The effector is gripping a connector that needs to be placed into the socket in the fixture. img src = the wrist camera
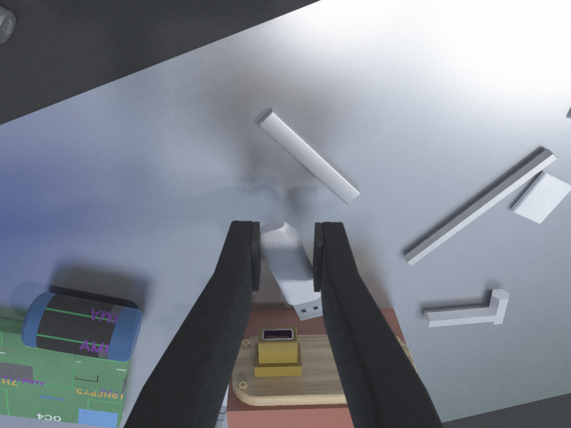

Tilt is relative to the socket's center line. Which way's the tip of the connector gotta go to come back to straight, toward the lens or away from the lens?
Toward
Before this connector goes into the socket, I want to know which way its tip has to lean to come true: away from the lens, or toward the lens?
Toward the lens
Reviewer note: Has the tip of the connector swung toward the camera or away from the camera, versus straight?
The tip has swung 4° away from the camera.
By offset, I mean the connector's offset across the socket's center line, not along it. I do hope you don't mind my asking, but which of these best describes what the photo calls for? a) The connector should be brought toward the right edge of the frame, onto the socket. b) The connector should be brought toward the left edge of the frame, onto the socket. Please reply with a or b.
b
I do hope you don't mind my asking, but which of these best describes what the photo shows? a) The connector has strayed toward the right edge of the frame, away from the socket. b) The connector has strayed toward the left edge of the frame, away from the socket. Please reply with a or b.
a
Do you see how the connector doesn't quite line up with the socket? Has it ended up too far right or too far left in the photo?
It's ended up too far right.
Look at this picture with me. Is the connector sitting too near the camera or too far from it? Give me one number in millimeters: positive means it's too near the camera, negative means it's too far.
-4.3 mm
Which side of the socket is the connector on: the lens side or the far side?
the far side
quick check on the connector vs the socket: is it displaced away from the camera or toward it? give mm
away from the camera, 4.3 mm
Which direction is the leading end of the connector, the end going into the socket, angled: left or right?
right
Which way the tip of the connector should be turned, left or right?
It should be turned to the left.
